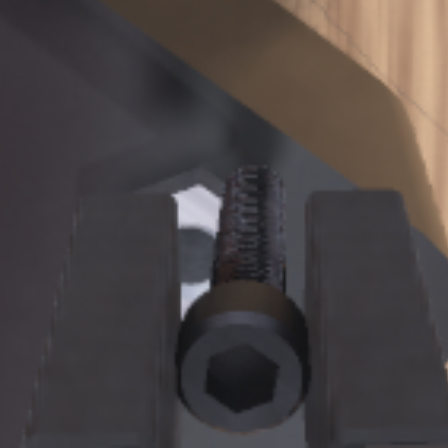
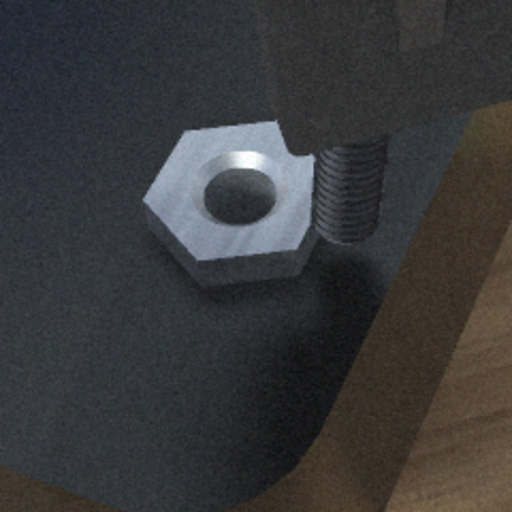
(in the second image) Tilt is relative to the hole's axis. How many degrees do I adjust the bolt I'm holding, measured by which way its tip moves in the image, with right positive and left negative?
5°

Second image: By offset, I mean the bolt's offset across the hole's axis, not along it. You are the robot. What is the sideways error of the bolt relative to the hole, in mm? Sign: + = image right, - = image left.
+9 mm

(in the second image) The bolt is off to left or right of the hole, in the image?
Right

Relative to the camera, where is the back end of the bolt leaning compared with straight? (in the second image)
Away from the camera

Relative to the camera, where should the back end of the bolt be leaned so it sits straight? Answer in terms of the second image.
Toward the camera

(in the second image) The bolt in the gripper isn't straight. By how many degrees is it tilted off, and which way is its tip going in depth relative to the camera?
3°, tip toward the camera

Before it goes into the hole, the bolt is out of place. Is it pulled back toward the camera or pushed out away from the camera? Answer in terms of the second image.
Pulled back

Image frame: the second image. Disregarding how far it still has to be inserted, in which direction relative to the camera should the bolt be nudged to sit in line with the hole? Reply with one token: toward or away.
away

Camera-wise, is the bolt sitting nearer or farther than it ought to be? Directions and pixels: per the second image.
nearer
